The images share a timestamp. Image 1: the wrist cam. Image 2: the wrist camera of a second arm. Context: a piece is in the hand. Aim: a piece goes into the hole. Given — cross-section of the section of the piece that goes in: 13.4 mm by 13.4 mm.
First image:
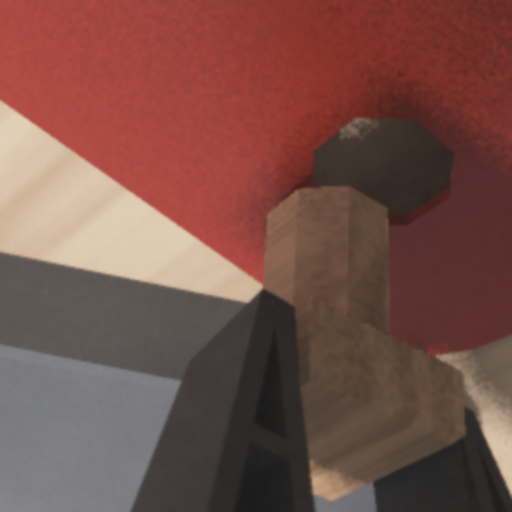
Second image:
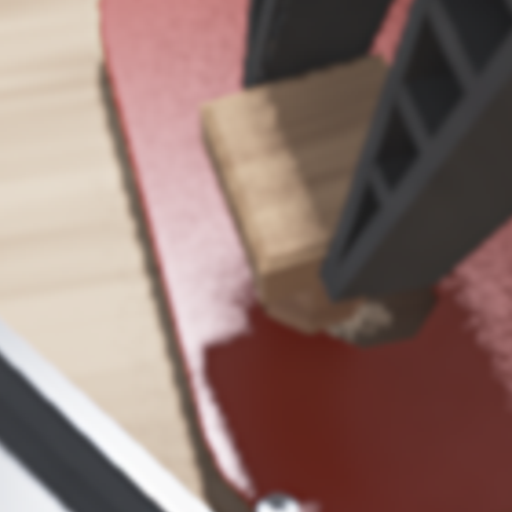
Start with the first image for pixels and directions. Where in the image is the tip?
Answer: (328, 221)
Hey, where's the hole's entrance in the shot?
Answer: (382, 174)
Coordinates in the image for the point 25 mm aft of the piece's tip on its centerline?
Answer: (323, 411)
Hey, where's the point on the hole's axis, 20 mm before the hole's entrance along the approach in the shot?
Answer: (375, 309)
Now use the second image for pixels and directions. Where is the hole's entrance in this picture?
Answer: (370, 289)
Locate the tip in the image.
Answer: (312, 279)
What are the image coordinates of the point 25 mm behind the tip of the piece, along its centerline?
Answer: (322, 174)
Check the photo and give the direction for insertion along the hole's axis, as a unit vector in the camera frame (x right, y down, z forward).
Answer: [-0.02, 0.48, 0.88]
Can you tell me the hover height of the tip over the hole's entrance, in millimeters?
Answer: 3.1 mm
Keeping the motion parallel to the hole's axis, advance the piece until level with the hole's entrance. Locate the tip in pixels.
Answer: (310, 293)
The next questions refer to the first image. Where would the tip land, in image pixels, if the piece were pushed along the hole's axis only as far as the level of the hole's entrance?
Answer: (330, 202)
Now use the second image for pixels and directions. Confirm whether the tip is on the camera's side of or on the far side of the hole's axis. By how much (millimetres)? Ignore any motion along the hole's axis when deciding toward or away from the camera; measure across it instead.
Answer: camera's side, 1.9 mm
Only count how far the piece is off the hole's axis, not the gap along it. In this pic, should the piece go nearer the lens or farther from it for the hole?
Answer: Farther
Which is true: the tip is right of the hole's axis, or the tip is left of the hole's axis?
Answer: left
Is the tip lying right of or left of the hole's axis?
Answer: left
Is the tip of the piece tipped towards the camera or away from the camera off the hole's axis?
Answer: away
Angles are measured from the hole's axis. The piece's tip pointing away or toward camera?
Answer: away
